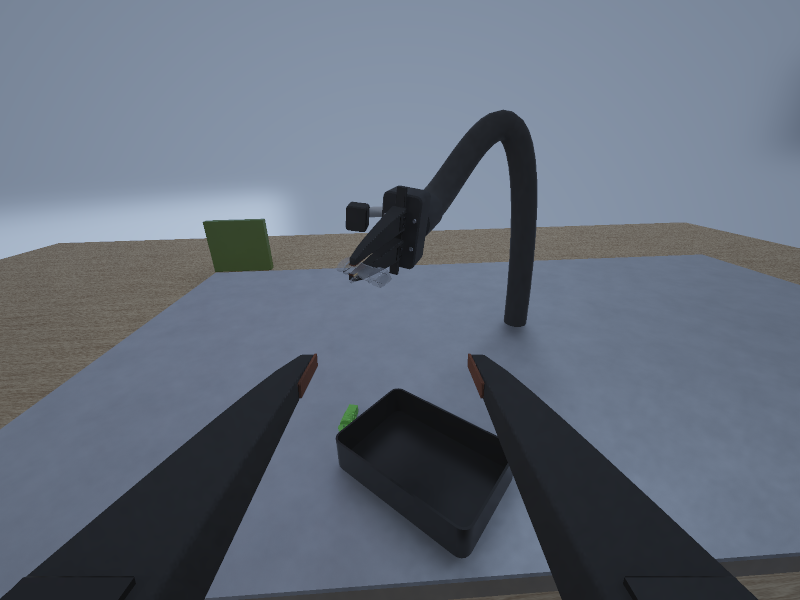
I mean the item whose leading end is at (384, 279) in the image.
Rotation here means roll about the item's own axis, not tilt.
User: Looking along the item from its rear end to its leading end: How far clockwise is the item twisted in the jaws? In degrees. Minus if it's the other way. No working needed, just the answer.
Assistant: 24
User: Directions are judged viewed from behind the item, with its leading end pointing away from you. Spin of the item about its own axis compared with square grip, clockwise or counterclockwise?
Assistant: clockwise
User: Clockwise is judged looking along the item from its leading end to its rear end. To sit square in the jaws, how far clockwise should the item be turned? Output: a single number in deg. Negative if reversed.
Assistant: 24
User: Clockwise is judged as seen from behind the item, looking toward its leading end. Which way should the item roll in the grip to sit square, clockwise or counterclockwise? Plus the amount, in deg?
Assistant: 24° counterclockwise
